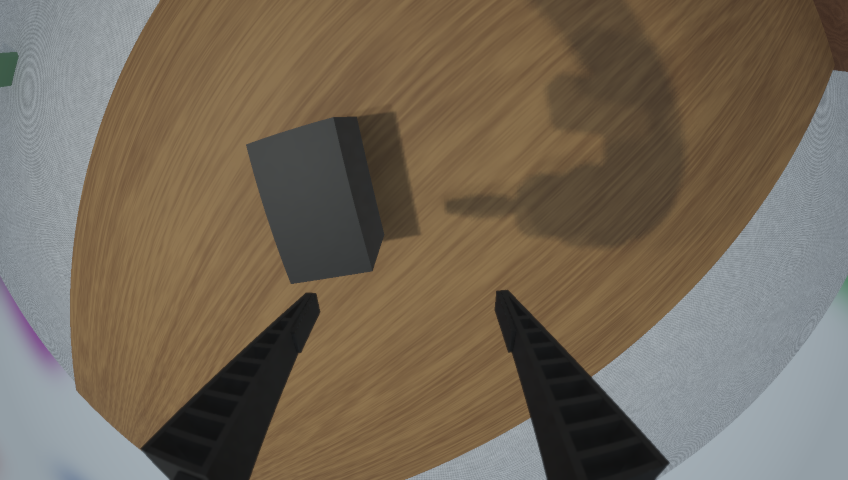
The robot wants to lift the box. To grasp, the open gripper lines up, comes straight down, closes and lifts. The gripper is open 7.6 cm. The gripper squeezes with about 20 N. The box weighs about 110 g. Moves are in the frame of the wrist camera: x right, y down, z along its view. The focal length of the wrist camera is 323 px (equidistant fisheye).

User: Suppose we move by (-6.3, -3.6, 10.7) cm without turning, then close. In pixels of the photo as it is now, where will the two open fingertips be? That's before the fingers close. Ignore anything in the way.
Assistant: (287, 229) and (380, 226)

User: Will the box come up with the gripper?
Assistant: Yes.
